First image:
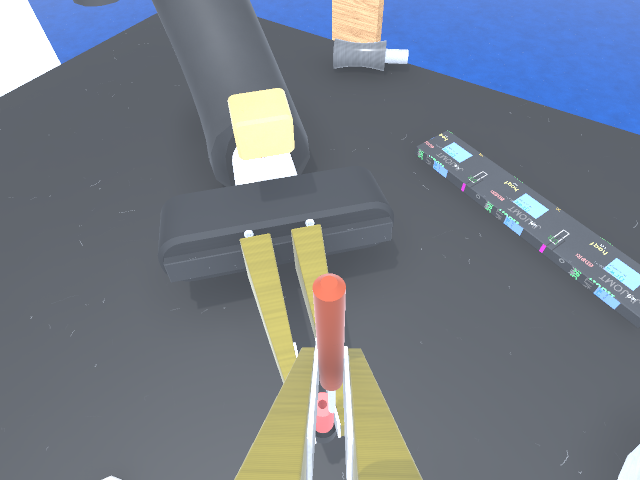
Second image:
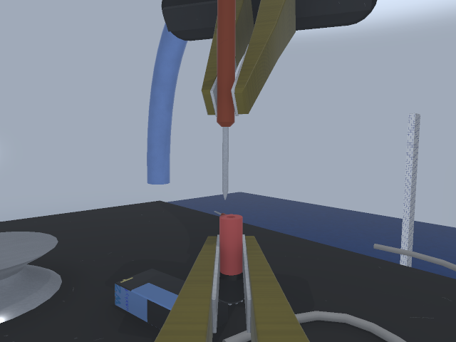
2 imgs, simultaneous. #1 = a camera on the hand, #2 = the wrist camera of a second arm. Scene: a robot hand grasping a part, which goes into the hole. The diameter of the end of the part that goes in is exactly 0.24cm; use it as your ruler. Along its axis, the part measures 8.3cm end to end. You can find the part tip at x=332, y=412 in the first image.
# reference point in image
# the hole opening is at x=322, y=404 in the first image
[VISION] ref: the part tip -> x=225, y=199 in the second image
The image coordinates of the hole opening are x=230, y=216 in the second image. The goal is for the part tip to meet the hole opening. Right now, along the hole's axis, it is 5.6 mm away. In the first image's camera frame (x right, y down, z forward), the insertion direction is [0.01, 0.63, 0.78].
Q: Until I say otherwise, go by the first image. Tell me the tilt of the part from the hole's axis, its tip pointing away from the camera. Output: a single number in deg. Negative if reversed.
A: 0

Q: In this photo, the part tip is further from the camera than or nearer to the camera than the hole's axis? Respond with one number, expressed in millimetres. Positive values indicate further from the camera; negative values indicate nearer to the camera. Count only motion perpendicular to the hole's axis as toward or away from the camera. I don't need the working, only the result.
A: -4.8

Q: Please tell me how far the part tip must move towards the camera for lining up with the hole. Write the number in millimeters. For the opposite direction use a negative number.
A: -4.8

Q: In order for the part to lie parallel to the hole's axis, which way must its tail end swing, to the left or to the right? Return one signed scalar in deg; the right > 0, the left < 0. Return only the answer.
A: +1

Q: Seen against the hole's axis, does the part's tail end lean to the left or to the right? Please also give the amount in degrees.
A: 1° left

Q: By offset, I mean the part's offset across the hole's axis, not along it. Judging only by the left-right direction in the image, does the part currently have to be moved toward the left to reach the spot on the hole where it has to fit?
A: Yes
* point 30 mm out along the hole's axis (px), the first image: x=321, y=372
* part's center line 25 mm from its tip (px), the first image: x=331, y=386
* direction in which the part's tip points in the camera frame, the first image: [0.03, 0.63, 0.78]
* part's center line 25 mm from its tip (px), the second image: x=225, y=137
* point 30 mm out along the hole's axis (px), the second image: x=230, y=138
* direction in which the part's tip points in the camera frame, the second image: [-0.01, 0.99, 0.10]
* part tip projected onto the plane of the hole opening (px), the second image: x=225, y=213
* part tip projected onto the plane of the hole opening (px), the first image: x=331, y=417
